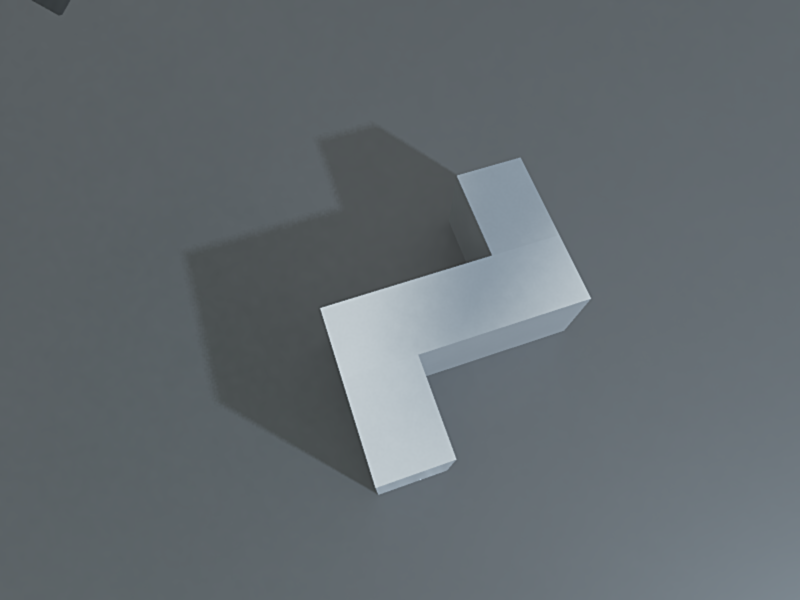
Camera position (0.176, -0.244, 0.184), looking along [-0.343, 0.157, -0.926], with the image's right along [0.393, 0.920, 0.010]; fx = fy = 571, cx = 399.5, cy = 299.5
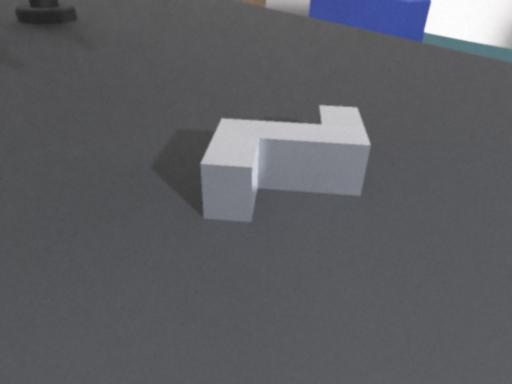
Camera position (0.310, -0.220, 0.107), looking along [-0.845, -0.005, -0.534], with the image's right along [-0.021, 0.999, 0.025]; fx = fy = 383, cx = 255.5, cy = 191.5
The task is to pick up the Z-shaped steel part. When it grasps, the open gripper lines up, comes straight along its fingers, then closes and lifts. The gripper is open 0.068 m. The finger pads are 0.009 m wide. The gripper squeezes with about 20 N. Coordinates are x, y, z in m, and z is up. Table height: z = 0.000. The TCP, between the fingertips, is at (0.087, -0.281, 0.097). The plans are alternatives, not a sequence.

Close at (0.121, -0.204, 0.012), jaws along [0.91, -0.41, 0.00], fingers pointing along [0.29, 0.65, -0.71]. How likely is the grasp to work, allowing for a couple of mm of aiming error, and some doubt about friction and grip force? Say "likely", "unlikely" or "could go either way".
unlikely

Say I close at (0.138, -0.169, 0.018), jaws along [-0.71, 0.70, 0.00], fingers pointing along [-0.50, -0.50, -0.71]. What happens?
It slips out as the fingers close.

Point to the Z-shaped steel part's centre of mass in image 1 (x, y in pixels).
(451, 320)
